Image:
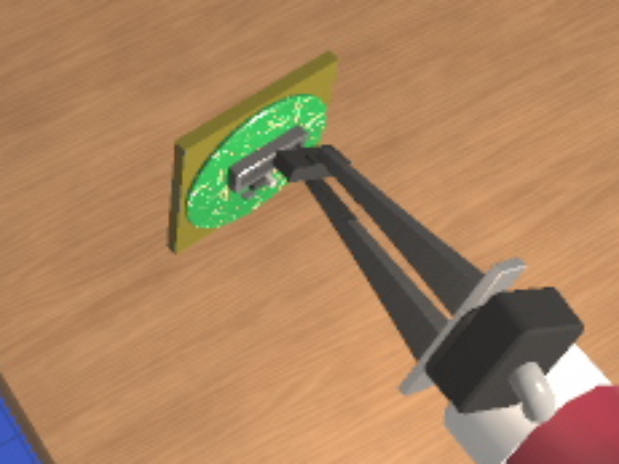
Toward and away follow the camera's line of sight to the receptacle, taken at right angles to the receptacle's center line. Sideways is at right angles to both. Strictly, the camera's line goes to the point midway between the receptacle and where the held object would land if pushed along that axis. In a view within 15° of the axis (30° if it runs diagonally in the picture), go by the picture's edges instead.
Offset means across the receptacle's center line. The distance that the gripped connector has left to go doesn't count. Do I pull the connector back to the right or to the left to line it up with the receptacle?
left
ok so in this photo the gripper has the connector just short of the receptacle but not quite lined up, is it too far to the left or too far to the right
too far to the right
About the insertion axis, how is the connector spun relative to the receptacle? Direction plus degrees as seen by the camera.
CW 26°
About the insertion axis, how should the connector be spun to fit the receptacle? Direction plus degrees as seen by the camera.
CCW 26°
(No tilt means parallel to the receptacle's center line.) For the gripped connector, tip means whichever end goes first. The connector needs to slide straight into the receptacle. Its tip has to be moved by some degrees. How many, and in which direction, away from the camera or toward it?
11 degrees, toward the camera.
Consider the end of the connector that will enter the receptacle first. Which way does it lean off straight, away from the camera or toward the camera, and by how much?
Away from the camera, 11°
